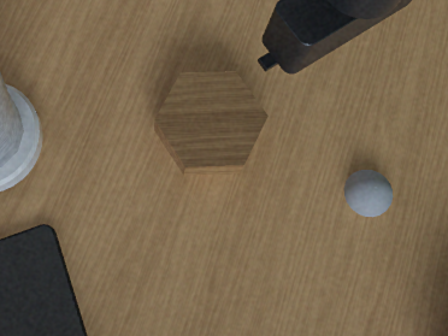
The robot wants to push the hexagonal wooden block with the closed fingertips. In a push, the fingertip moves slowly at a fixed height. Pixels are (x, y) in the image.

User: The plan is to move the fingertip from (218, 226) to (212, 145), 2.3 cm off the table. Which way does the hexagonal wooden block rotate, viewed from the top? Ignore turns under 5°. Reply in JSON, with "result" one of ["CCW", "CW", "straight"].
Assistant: {"result": "straight"}
